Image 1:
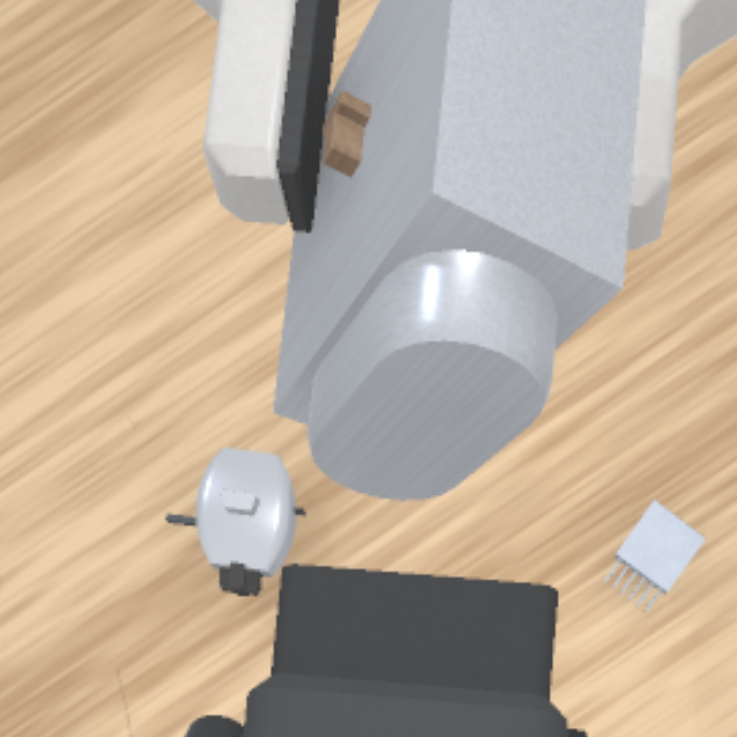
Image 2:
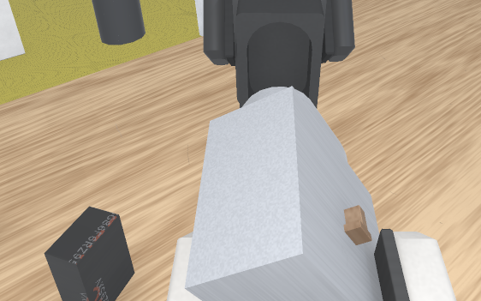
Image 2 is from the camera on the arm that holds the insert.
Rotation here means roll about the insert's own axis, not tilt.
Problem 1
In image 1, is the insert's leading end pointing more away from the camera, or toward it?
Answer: Toward
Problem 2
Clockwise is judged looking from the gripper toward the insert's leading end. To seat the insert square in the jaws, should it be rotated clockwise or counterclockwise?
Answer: Clockwise
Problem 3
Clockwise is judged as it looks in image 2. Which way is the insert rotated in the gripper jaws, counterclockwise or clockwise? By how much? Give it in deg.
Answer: Counterclockwise, 30°
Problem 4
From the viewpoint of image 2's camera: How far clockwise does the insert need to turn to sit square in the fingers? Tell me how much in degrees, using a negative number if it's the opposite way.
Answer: 30
